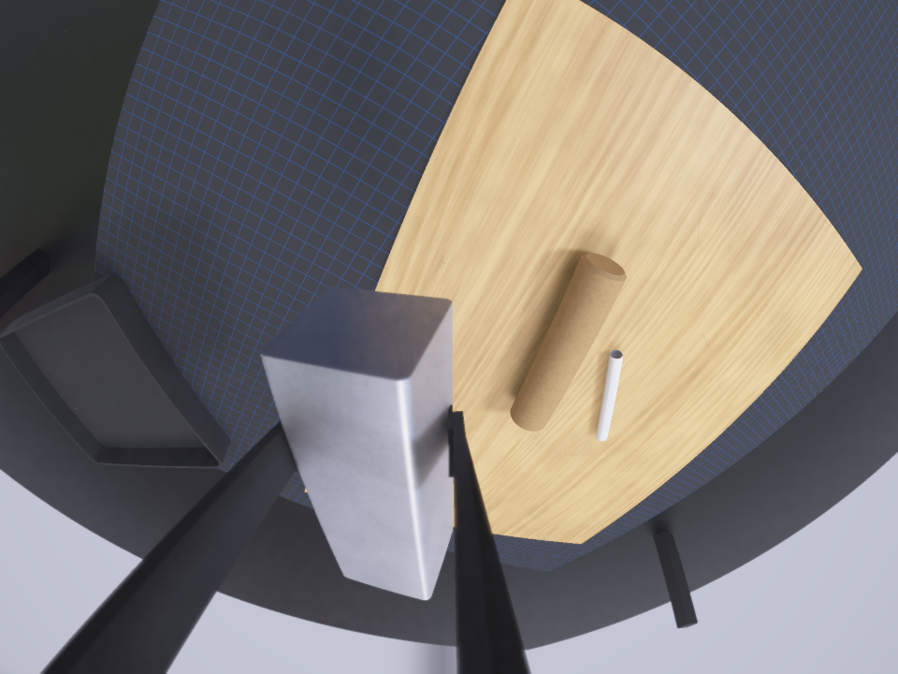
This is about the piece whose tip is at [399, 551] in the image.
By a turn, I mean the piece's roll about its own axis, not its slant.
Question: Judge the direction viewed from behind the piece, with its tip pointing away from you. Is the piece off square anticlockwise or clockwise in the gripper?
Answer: Clockwise
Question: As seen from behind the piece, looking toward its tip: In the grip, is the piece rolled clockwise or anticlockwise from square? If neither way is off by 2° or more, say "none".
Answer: Clockwise
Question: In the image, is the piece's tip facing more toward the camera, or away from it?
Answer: Away
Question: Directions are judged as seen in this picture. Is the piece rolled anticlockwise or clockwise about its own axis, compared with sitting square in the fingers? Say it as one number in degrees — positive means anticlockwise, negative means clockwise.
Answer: -15
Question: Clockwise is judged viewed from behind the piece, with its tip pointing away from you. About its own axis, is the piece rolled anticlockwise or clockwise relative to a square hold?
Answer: Clockwise
